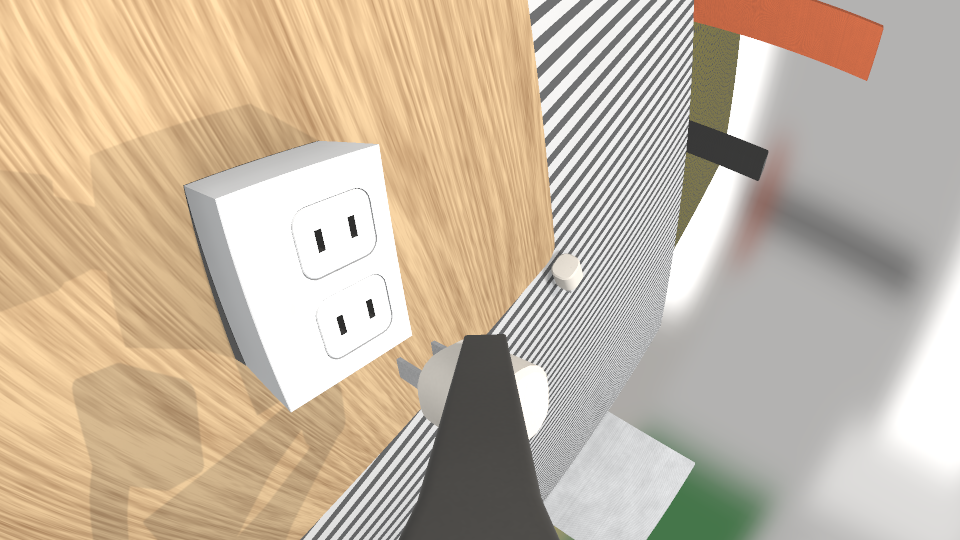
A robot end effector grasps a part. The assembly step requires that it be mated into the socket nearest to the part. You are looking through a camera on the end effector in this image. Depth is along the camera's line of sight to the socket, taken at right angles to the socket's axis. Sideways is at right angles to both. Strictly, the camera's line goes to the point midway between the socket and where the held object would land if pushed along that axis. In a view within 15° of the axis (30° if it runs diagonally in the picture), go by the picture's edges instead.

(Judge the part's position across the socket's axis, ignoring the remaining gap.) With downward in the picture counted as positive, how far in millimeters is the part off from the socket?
+2.2 mm
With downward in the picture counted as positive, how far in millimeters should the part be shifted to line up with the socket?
-2.2 mm
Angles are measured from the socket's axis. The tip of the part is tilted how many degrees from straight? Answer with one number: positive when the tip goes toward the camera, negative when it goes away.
-8°
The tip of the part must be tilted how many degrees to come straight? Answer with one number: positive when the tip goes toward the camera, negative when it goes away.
+8°
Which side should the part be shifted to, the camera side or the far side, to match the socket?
The camera side, 1.6 mm.
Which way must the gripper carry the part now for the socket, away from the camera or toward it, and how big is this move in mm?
Toward the camera, 1.6 mm.
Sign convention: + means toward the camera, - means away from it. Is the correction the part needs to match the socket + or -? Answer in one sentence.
The correction is +.
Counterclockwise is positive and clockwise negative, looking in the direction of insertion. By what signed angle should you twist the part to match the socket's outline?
+4°
